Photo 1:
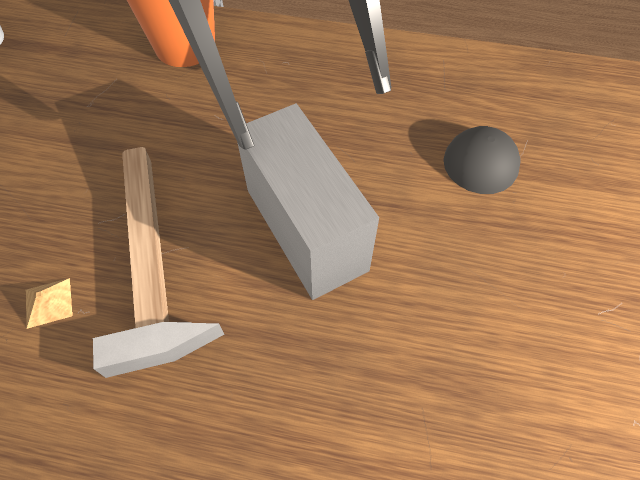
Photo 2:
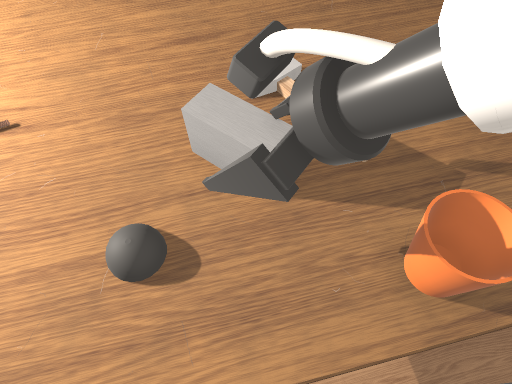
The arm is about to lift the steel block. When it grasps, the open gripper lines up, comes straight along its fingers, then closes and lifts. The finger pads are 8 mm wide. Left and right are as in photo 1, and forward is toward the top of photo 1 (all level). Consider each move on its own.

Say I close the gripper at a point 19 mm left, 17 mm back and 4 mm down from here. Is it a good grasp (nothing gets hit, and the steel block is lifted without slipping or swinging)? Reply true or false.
false

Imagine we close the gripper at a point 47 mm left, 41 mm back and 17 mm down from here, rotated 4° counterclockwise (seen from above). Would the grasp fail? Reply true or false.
true
